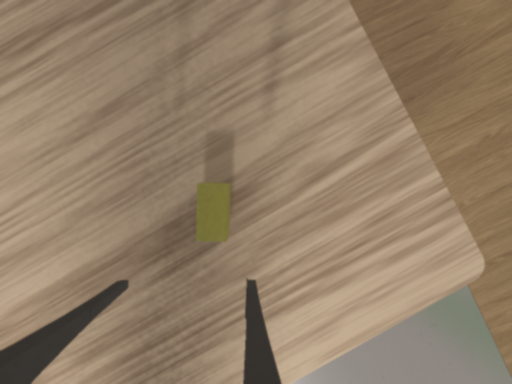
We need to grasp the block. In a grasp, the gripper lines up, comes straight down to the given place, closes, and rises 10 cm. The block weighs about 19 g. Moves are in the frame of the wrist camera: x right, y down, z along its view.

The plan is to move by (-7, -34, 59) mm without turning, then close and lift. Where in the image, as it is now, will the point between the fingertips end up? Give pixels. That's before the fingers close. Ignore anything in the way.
(199, 210)

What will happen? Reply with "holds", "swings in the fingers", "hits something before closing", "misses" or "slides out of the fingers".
holds

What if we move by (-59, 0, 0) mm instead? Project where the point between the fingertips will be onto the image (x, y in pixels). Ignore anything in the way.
(76, 283)

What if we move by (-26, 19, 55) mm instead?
(173, 282)

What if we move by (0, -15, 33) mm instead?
(201, 241)

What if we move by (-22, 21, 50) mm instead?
(175, 286)

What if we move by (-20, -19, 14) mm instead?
(159, 241)

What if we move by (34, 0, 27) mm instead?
(253, 267)
